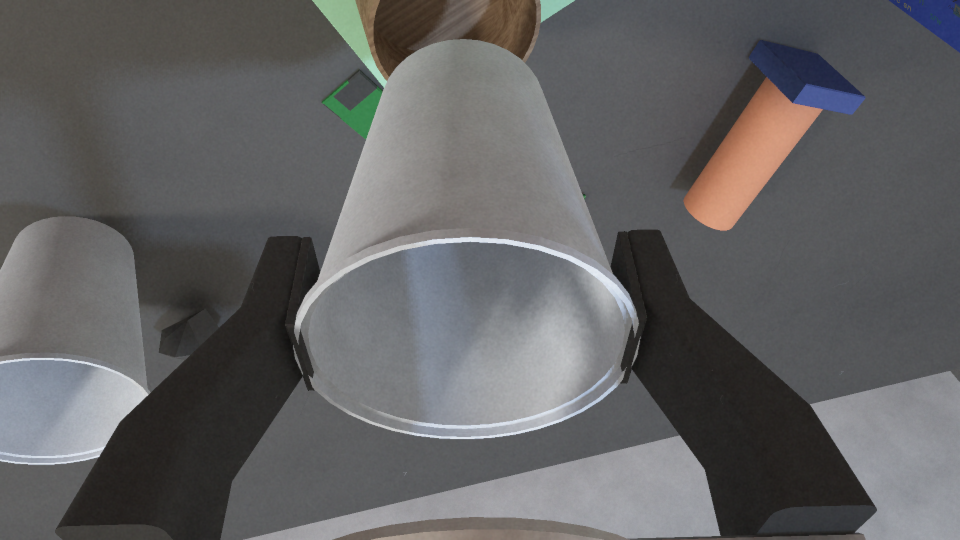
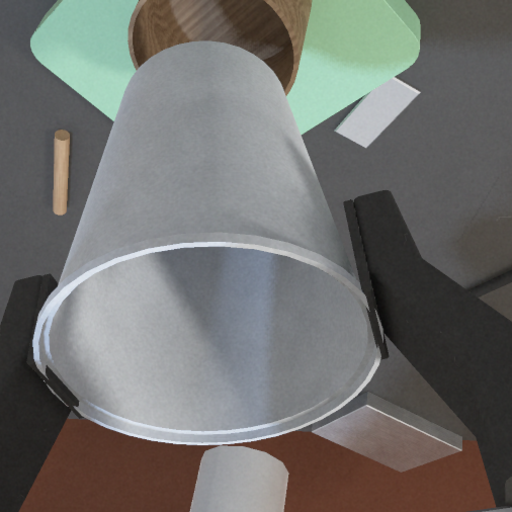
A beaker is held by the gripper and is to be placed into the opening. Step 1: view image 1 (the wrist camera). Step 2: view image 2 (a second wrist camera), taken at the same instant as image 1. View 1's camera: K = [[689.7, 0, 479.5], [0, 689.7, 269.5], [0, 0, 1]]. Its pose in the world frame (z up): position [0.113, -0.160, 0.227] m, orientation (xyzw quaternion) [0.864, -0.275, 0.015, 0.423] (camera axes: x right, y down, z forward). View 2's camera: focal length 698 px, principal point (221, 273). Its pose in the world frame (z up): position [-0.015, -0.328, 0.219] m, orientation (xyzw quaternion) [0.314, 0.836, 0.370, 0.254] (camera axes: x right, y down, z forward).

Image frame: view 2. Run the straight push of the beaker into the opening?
Not yet. Tilt the beaker's tail end 11 degrees left and 8 degrees to the far side, pivoting on its tip. Shift the beaker 3.3 mm left and 7.3 mm to the far side. Then guide it straight in.
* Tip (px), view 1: (463, 113)
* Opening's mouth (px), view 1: (456, 29)
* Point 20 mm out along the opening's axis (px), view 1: (474, 66)
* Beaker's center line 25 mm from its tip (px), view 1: (464, 177)
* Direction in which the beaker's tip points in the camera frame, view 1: [-0.03, -0.75, 0.66]
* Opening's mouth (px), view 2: (212, 55)
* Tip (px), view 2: (204, 116)
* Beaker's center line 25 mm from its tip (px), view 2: (206, 180)
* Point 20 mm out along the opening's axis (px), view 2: (197, 98)
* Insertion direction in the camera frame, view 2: [0.19, -0.78, 0.60]
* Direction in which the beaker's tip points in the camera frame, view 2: [-0.03, -0.75, 0.66]
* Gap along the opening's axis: 34.3 mm
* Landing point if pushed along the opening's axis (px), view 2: (229, 39)
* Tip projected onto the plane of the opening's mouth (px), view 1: (434, 46)
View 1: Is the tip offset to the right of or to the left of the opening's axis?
Left
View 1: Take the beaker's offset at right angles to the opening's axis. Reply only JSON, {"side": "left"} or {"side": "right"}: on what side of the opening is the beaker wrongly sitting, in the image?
{"side": "left"}
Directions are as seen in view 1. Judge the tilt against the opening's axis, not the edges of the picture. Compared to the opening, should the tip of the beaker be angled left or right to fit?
Left.
